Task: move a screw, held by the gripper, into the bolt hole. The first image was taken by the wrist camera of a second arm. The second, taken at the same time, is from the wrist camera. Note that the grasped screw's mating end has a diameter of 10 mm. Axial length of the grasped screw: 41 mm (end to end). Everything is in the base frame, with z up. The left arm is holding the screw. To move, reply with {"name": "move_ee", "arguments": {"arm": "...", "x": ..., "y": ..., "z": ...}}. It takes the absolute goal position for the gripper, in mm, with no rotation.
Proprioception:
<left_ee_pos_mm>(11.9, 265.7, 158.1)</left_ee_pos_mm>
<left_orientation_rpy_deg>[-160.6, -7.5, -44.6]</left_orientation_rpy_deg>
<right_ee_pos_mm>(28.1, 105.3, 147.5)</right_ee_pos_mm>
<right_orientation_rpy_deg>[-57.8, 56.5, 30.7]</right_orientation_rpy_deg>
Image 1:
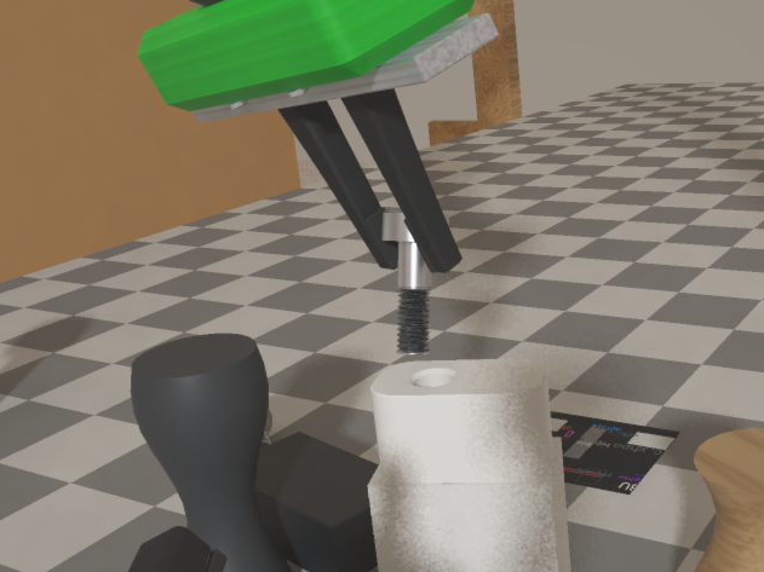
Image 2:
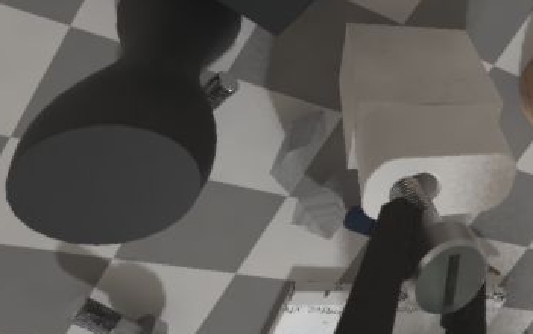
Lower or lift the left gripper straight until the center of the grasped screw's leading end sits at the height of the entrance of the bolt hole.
{"name": "move_ee", "arguments": {"arm": "left", "x": 11.9, "y": 265.7, "z": 152.6}}
